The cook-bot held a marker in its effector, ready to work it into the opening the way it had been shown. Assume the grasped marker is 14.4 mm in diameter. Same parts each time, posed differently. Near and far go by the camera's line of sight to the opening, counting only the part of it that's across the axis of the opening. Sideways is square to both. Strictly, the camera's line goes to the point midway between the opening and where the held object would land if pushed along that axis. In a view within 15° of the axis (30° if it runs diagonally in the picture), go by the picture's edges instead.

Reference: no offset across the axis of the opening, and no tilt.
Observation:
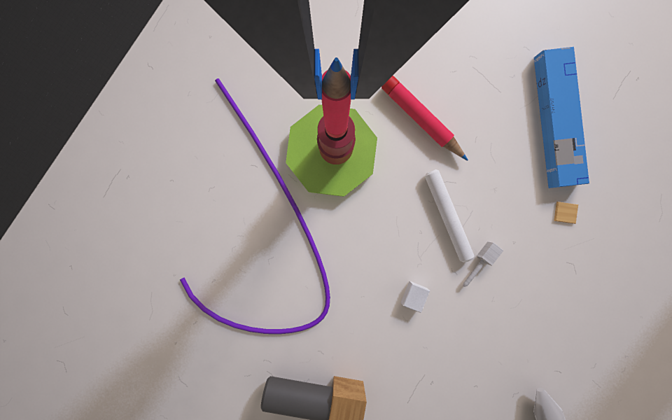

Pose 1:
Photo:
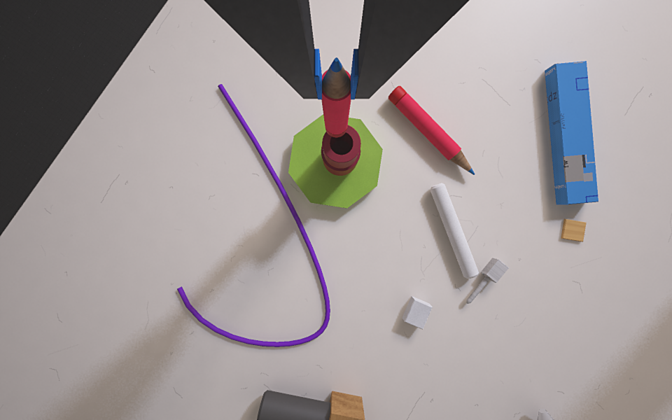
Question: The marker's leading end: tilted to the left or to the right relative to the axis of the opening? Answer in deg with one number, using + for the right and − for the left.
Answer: 0.0

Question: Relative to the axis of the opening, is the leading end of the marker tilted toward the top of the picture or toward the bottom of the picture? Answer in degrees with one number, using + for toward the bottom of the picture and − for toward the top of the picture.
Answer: 0.0

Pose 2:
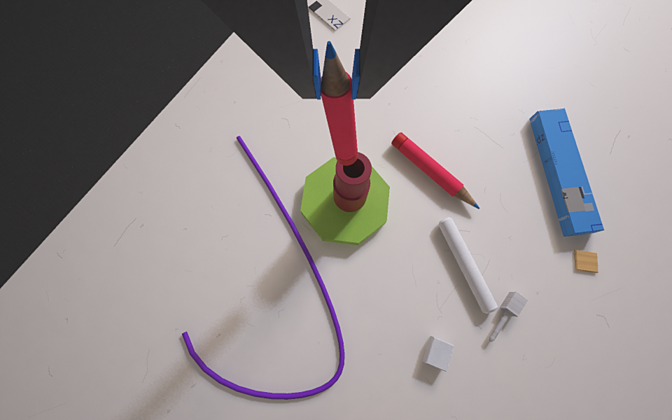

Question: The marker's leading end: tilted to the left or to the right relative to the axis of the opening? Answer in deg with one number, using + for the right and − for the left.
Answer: 5.4

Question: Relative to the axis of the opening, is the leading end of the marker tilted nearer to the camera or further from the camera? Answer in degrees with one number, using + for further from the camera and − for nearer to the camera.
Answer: 0.7

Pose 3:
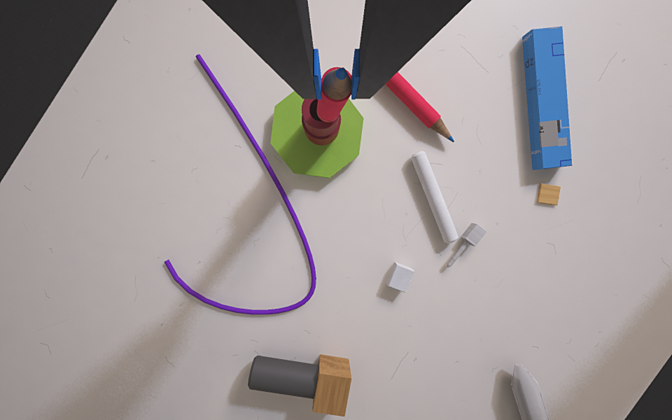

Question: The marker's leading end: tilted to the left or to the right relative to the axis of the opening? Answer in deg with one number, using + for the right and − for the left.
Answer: -2.6

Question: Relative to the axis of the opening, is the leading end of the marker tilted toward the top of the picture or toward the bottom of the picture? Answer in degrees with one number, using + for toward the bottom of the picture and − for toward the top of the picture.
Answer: -4.7

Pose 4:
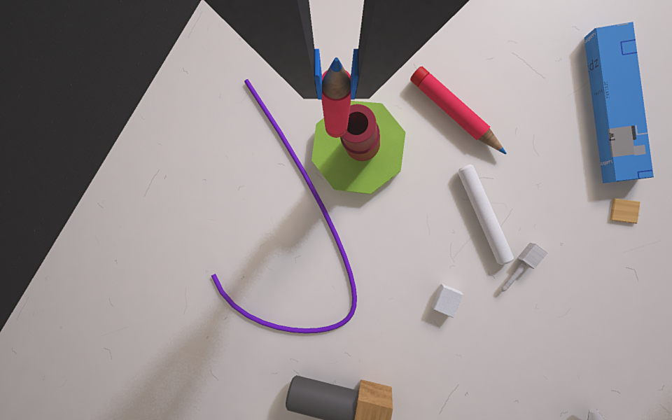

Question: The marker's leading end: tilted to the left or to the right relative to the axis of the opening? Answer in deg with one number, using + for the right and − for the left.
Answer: -7.0

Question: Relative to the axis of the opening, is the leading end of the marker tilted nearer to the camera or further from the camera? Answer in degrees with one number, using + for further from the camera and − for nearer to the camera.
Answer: 3.3

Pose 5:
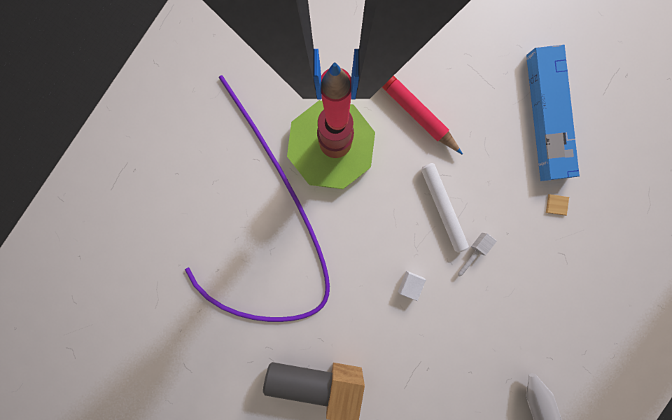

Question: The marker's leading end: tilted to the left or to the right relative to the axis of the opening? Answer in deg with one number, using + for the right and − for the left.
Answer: 0.8

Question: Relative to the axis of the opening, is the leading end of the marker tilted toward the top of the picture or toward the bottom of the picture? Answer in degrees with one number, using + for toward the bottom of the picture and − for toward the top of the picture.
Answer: -4.1
